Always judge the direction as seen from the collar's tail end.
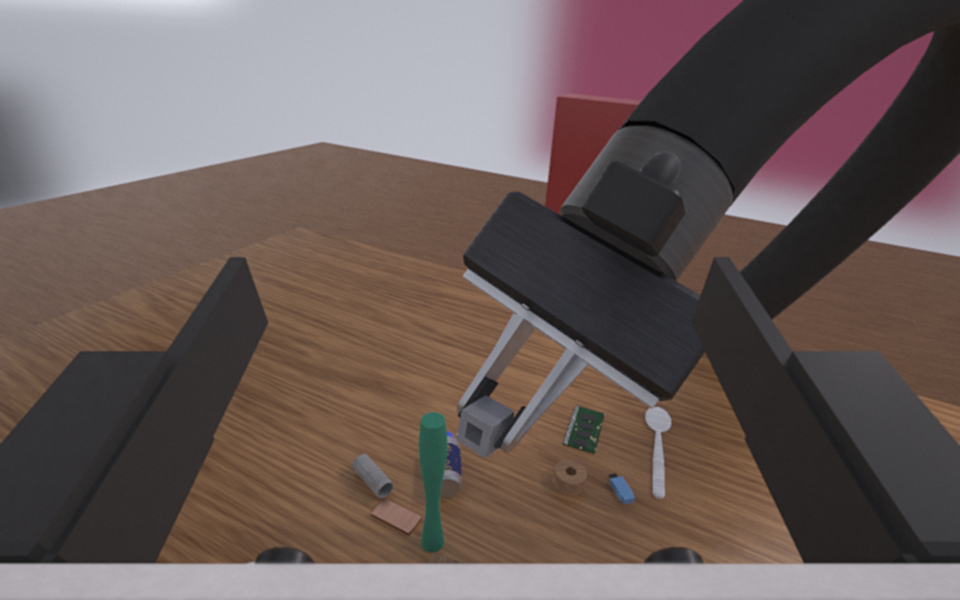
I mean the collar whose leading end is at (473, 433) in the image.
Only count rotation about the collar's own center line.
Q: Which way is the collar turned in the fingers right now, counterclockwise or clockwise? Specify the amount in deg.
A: 12 deg clockwise
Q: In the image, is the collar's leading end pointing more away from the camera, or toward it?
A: toward
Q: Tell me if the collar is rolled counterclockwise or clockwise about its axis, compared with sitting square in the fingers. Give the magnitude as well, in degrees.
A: 12 deg clockwise
